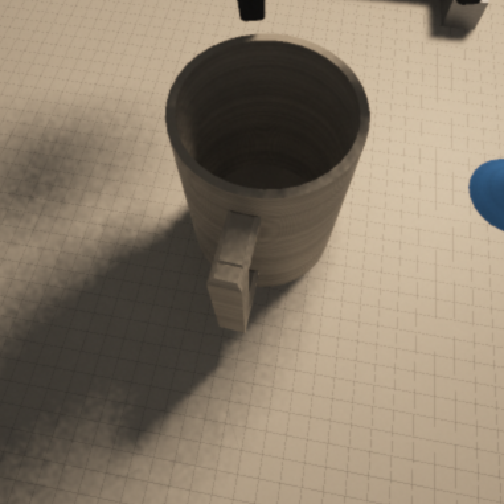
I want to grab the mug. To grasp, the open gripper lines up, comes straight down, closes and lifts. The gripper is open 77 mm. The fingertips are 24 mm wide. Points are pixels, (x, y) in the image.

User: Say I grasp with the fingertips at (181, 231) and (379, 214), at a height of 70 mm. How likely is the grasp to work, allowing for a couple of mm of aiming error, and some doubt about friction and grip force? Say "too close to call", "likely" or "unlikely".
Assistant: likely
